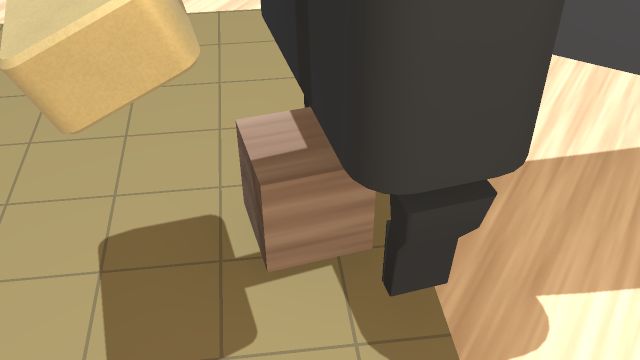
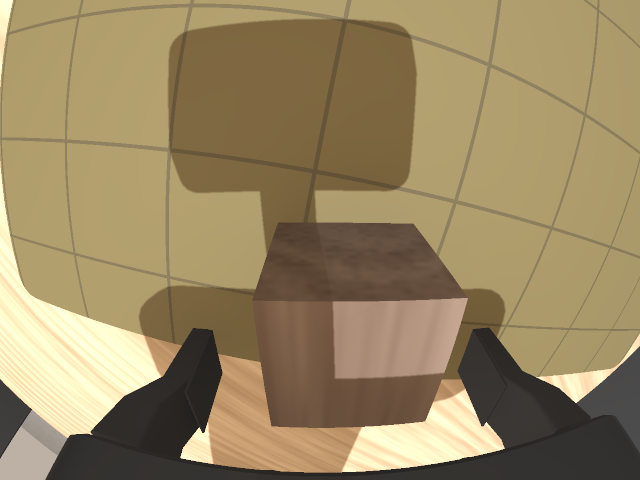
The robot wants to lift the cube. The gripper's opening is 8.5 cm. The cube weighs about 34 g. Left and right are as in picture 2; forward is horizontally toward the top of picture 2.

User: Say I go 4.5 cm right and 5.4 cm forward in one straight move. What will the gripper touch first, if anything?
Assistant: The cube
